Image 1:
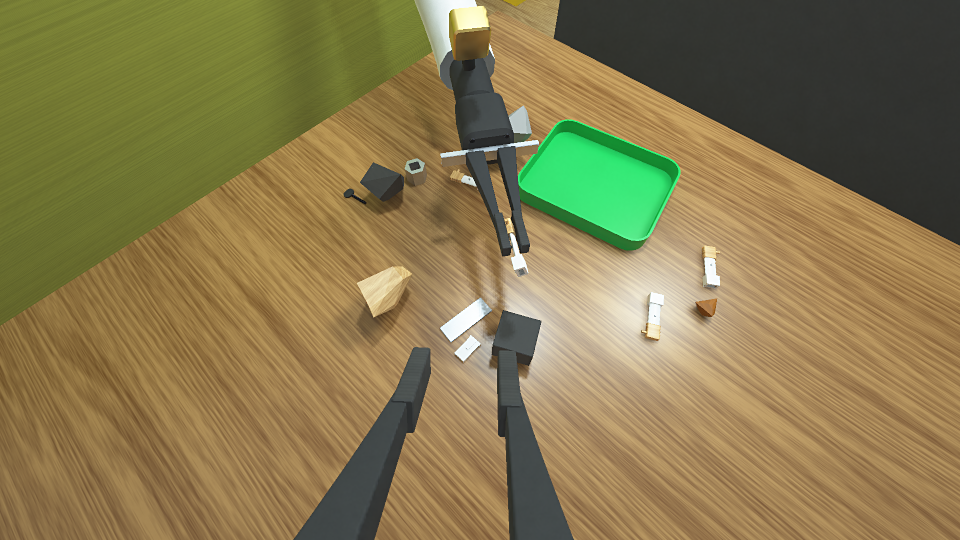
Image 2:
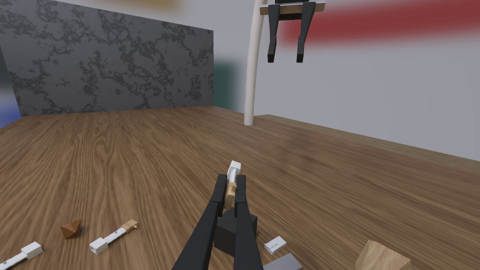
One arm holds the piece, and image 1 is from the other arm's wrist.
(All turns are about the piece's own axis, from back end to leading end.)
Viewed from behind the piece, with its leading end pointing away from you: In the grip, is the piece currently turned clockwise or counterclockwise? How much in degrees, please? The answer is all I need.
clockwise, 19°
